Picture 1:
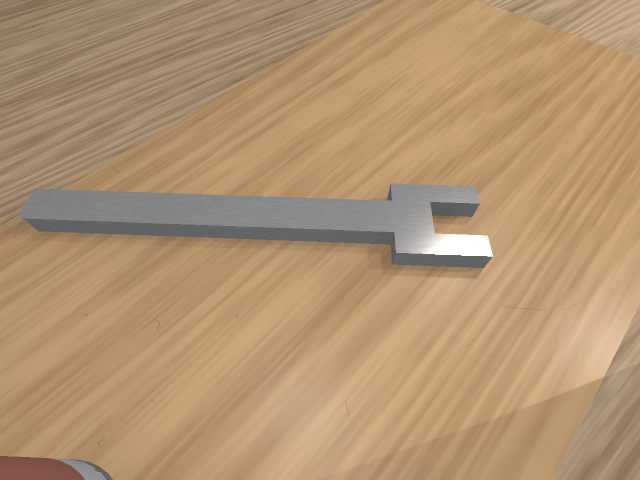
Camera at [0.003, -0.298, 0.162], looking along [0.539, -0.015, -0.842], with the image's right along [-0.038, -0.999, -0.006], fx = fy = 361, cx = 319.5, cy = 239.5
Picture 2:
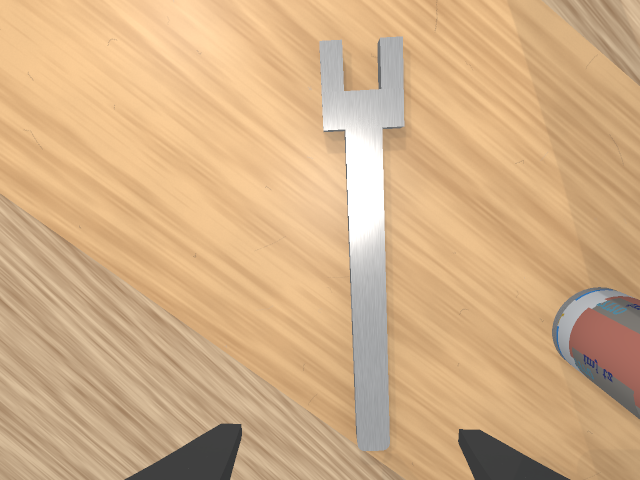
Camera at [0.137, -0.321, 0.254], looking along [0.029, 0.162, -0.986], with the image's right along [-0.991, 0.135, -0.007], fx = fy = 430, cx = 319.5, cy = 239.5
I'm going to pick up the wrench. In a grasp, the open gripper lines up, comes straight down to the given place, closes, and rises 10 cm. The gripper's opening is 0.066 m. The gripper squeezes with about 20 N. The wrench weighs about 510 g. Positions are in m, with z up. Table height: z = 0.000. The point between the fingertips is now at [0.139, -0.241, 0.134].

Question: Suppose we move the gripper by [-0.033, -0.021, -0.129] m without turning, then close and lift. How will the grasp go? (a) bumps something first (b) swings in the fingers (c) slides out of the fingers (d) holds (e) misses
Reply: d
